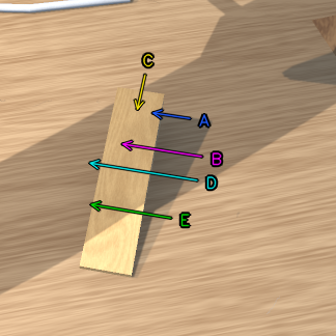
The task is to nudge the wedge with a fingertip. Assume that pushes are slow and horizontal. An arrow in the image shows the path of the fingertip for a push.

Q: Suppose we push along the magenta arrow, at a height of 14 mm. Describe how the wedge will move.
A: It slides, and turns counterclockwise by about 20° (seen from above).
